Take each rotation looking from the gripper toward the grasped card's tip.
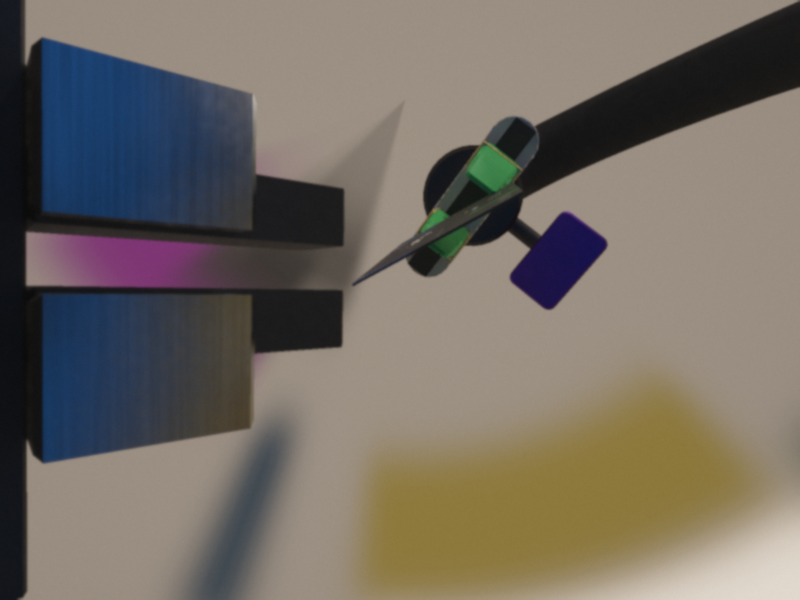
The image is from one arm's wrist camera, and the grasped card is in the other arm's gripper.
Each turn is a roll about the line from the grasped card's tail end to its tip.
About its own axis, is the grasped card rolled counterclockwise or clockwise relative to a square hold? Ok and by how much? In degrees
counterclockwise, 24°
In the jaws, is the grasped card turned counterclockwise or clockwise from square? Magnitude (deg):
counterclockwise, 24°
